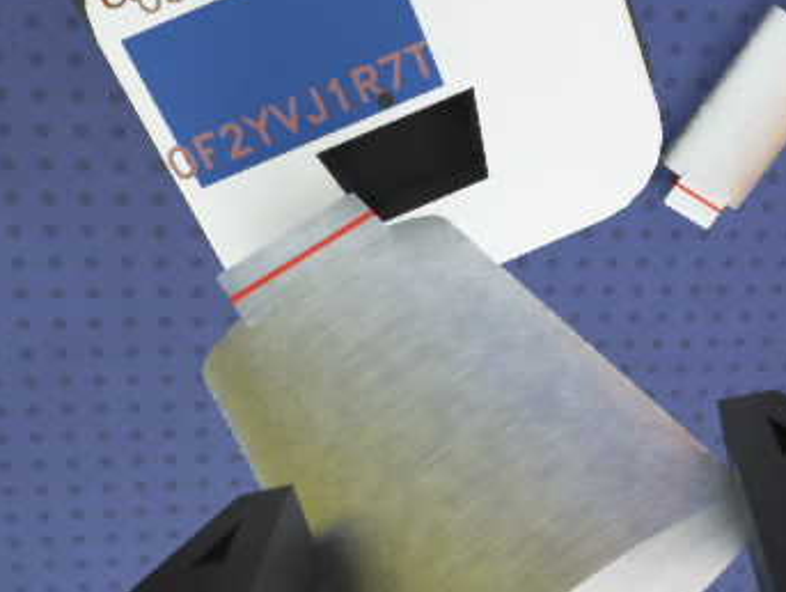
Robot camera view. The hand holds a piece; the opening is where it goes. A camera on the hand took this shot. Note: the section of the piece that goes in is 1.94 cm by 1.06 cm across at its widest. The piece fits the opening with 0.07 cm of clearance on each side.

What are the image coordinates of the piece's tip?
(302, 264)
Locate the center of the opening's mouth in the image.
(412, 162)
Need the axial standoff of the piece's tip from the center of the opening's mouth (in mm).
3.2 mm
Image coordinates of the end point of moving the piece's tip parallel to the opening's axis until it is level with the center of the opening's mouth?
(301, 253)
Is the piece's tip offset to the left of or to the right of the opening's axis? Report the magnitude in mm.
left, 16.1 mm
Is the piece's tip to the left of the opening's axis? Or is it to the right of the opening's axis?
left
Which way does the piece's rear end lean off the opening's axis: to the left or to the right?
right
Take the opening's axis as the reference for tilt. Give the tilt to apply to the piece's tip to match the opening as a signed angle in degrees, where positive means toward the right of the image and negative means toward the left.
+16°
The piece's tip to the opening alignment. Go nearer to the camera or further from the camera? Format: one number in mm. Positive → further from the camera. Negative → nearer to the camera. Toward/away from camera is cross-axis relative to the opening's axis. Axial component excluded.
-9.0
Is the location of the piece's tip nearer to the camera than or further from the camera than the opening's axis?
further
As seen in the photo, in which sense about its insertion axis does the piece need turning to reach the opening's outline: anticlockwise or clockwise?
clockwise
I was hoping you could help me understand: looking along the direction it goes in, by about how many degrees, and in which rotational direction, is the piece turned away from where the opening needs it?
3° counterclockwise
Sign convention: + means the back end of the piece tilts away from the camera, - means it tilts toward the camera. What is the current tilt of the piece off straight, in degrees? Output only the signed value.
+4
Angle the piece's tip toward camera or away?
away
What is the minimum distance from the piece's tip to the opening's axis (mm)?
18.5 mm
